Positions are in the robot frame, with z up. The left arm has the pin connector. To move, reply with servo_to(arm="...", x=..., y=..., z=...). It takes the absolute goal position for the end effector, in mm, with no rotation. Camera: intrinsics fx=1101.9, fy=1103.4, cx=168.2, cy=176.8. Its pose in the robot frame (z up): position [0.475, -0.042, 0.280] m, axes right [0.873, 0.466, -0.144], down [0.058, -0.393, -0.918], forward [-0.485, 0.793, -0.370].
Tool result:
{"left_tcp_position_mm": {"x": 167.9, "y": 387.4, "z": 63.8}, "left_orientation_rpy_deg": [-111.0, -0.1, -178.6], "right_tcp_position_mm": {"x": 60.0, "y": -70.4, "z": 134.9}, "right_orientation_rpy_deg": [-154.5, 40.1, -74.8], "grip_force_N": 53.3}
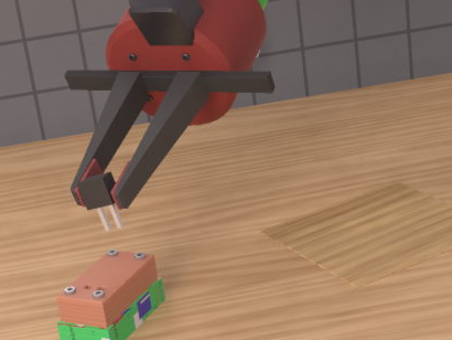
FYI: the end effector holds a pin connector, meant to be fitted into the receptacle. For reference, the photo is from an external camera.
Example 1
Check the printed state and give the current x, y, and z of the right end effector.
{"x": 60.0, "y": -70.4, "z": 134.9}
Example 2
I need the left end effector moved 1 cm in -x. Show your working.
Now at {"x": 167.9, "y": 387.4, "z": 63.8}
Move by {"x": -10.0, "y": 0.0, "z": 0.0}
x: 167.9 - 10.0 = 157.9
y: 387.4 + 0.0 = 387.4
z: 63.8 + 0.0 = 63.8
Final answer: servo_to(arm="left", x=157.9, y=387.4, z=63.8)
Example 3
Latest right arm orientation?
[-154.5, 40.1, -74.8]
